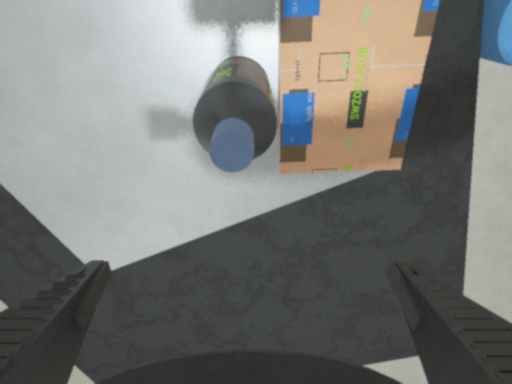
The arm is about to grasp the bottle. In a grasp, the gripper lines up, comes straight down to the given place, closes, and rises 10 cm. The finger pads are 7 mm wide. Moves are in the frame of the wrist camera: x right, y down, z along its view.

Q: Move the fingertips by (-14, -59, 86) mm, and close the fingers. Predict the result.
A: It's held firmly, and lifts cleanly.

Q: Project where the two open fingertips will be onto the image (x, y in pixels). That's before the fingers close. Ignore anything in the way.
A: (151, 145) and (311, 147)

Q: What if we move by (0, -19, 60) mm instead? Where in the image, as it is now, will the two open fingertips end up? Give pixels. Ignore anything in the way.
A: (160, 208) and (343, 209)

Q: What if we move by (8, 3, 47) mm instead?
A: (167, 251) and (364, 251)

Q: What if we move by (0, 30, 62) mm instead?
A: (161, 293) and (342, 293)

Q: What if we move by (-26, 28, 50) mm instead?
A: (106, 296) and (301, 296)
